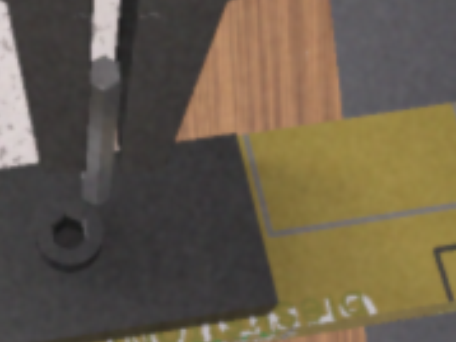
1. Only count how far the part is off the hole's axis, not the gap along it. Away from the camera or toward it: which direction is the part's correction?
Toward the camera.
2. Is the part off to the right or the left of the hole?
It's off to the right.
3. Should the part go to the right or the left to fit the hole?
It should go to the left.
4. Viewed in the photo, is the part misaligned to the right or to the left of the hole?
Right
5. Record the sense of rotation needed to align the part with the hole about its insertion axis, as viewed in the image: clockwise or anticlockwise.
anticlockwise
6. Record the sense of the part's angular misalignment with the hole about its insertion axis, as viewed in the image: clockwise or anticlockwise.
clockwise
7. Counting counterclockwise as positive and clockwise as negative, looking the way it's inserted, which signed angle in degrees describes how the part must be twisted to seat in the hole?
9.1°
